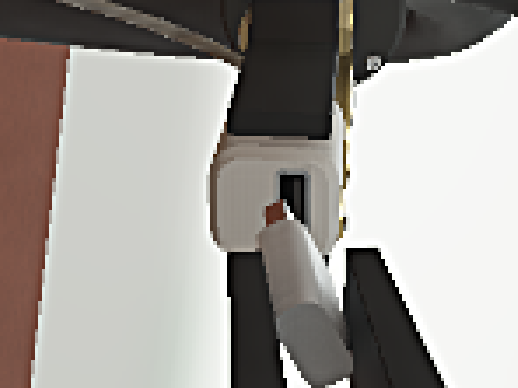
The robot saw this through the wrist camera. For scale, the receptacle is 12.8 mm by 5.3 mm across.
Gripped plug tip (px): [286, 227]
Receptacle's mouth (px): [292, 202]
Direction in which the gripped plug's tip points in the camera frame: [-0.05, -0.29, 0.96]
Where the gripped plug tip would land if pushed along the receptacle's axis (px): [292, 190]
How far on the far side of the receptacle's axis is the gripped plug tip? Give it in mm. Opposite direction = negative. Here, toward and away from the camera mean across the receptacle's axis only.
-3
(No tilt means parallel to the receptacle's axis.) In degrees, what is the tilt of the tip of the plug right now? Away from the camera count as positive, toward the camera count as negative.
+2°
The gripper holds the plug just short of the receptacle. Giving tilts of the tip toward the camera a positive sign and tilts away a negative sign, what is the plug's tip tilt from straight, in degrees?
-2°
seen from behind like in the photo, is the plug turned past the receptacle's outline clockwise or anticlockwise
anticlockwise
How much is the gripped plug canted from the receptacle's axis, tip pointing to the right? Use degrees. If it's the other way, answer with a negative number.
-11
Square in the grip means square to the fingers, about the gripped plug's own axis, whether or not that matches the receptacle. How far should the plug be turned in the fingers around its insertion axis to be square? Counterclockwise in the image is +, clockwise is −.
-28°
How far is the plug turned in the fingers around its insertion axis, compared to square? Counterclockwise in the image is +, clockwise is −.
28°
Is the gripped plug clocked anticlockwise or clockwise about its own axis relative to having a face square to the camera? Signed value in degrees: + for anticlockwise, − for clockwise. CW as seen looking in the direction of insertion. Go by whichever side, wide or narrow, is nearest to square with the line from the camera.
15
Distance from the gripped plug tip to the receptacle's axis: 3 mm
